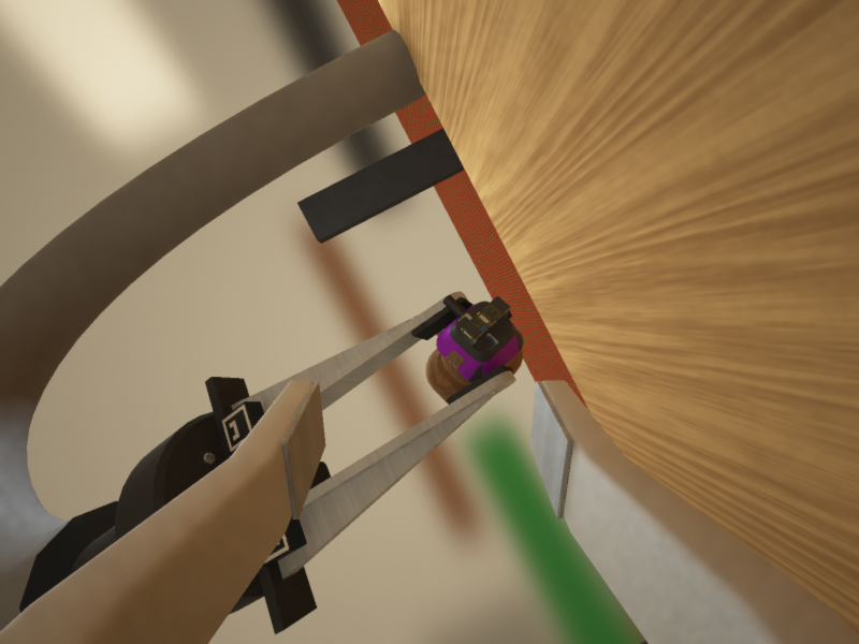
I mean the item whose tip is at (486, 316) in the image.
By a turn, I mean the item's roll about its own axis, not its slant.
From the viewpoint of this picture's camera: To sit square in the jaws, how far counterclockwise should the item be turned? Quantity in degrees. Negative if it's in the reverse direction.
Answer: -17
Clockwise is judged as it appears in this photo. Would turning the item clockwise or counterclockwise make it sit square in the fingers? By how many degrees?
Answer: 17° clockwise
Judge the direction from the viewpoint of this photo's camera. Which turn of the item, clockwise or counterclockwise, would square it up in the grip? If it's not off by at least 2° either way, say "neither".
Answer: clockwise
